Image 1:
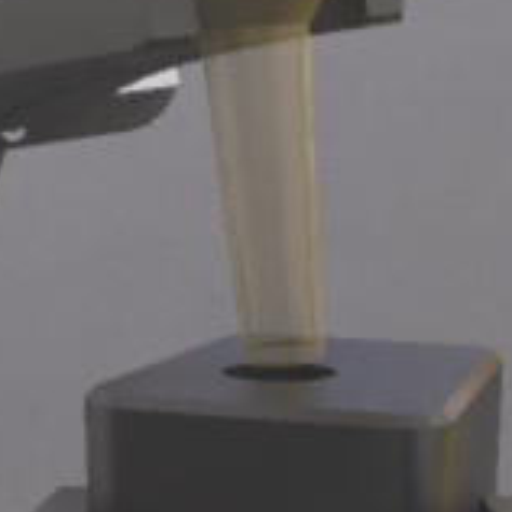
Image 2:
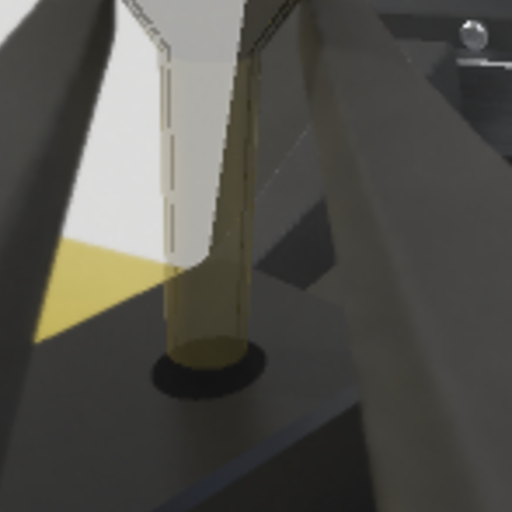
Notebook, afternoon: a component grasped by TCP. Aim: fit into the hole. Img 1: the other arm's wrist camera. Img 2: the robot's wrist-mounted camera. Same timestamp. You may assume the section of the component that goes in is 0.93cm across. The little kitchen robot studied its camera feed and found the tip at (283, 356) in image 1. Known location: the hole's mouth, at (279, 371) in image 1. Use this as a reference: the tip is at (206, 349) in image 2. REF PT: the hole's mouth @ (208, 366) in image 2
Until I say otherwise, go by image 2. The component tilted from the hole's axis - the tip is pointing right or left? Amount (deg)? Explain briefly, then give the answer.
Tip at (206, 349)
30 mm back along its center line: (210, 40)
If it were straight, that would be at (164, 45)
The difference has a component of 46.2 px right
At about 11.19 px/mm, that's 46.2 / 11.19 = 4.1 mm
Its tail end leans asin(4.1 / 30) = 8° that way, so its tip points left
Final answer: 8° left
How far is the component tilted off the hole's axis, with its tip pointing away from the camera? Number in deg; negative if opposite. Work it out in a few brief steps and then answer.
If it were straight, the component would be seen about 60° from end-on
It's seen about 62° from end-on
Its tail end leans 62 - 60 = 2° farther from the camera, so its tip points closer to the camera
Final answer: -2
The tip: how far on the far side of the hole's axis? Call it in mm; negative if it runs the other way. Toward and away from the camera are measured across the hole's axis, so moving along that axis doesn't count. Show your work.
Image 2: tip at (206, 349), hole at (208, 366)
Image 1: tip at (283, 356), hole at (279, 371)
Let g be the gap along the axis, d the offset away from image 2's camera, and s the offset to the right in image 2
s ≈ 0.0 mm
In image 2 it looks 1.6 mm out along the axis: 0.86 g + 0.5 d = 1.6
In image 1 it looks 1.4 mm out along the axis: 0.99 g - 0.13 d - 0.11 s = 1.4
Solving: g = 1.5 mm, d = 0.6 mm
Final answer: 0.6
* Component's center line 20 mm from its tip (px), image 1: (263, 137)
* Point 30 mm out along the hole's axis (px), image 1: (282, 37)
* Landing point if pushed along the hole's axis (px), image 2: (208, 363)
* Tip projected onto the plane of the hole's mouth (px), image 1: (283, 372)
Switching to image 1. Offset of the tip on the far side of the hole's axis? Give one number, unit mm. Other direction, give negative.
-0.5
